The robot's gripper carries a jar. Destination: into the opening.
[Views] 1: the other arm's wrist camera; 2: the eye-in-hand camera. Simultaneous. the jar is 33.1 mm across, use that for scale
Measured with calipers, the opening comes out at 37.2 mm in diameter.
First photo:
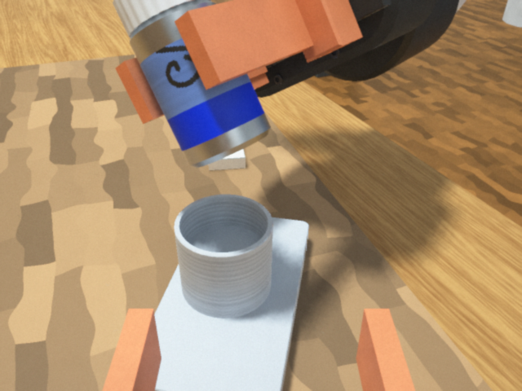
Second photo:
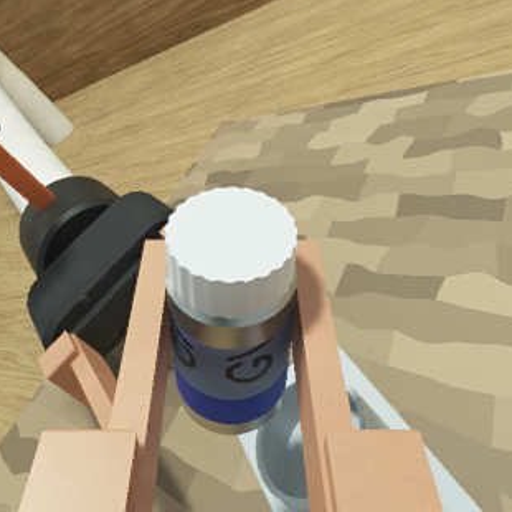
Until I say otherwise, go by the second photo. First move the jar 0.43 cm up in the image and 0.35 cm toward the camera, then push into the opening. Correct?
Not yet. Tilt the jar's tail end 24 degrees down in the image and 25 degrees away from the camera, pivoting on its leading end. Then make that move, and push it straight in.
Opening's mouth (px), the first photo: (223, 222)
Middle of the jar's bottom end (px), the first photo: (232, 150)
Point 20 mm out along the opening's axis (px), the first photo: (222, 183)
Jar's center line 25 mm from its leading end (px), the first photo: (202, 87)
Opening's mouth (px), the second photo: (307, 431)
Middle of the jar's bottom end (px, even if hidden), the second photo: (231, 380)
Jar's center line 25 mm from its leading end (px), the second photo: (231, 328)
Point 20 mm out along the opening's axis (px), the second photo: (275, 401)
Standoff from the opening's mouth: 3.68 cm
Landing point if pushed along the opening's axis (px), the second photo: (293, 437)
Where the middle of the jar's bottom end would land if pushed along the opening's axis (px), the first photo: (234, 227)
